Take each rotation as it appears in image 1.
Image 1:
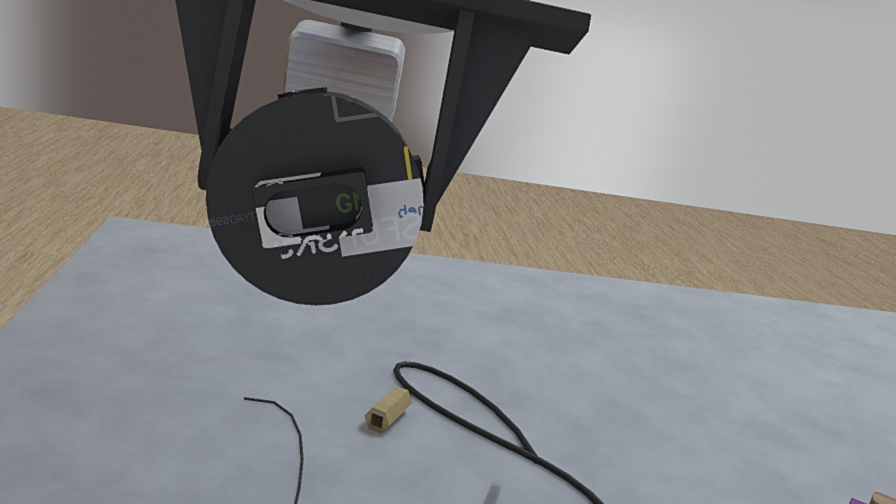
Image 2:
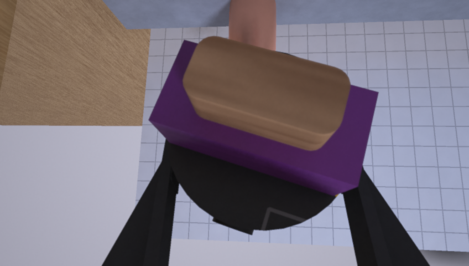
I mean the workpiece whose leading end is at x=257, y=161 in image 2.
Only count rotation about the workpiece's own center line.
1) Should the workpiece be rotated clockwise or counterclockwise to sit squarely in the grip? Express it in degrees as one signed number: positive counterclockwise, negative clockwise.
-19

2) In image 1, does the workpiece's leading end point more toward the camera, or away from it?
toward

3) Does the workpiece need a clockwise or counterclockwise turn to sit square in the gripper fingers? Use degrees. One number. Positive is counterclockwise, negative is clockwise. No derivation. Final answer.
-19
